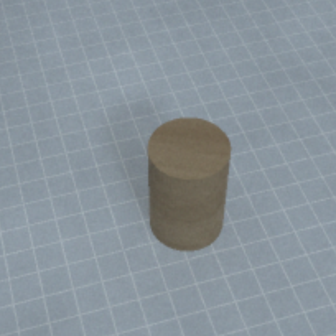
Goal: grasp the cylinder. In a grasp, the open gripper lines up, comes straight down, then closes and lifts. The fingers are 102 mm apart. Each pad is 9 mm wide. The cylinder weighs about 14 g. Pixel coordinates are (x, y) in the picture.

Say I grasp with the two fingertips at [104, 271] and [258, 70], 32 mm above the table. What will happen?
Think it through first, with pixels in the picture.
Way in: clear.
The fingers overlap it by 9 mm from their tips.
Width at the pads: 26 mm
Once gripped, the pads press on it head-on.
Weight: about 14 g
Center of mass: [187, 186], 1 mm horizontally from the middle of where it's gripped
The pads can hold that.
Answer: It's held firmly, and lifts cleanly.
